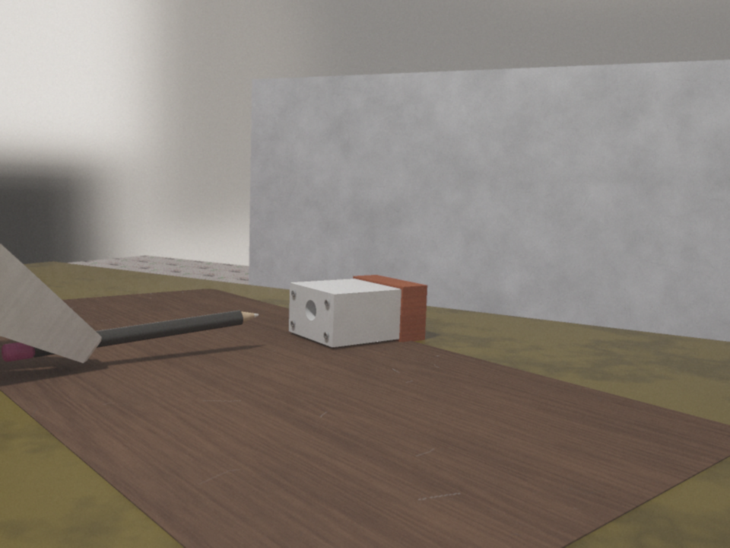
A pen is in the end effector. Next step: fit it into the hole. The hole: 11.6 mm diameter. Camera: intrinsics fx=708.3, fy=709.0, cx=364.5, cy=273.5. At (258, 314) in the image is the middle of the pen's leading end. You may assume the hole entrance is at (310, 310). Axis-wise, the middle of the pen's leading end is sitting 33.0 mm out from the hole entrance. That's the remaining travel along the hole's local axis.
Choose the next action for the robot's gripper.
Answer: Tilt the pen's tail end 3° up in the image, pivoting on its leading end. Then slide it straight in.
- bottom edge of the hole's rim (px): (311, 320)
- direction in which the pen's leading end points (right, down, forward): [0.81, -0.10, 0.58]
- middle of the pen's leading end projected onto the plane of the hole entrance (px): (310, 310)
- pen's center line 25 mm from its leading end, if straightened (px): (214, 318)
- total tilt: 3°
